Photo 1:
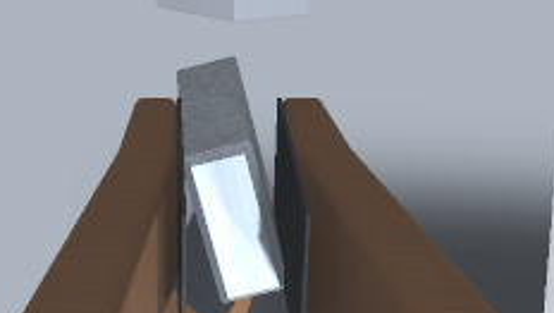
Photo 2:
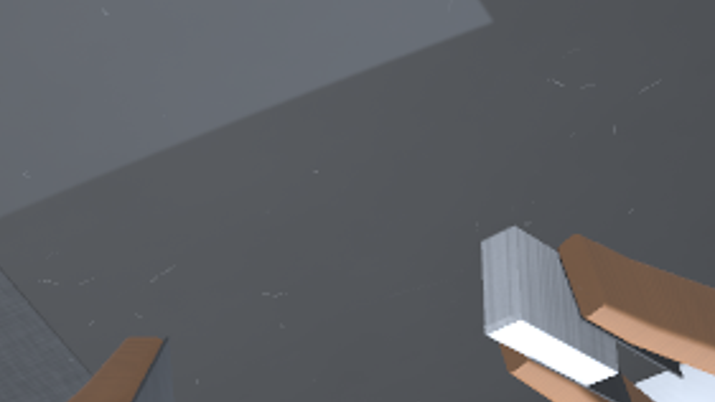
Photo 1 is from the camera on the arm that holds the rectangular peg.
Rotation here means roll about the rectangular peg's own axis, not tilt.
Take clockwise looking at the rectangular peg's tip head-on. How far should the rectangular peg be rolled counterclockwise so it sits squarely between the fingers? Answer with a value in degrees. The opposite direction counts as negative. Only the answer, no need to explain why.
15
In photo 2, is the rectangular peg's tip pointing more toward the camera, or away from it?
toward
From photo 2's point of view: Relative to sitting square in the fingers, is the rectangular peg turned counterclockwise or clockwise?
clockwise
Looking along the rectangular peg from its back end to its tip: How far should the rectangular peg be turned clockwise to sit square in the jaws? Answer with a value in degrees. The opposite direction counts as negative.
15
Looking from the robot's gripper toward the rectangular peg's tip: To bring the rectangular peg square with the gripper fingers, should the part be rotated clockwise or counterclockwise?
clockwise
